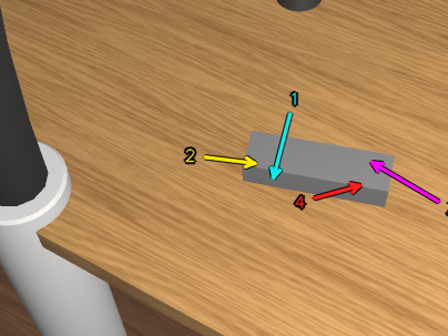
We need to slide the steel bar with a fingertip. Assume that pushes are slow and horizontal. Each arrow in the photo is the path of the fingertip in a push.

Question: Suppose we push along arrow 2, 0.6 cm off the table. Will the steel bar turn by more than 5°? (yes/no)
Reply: no
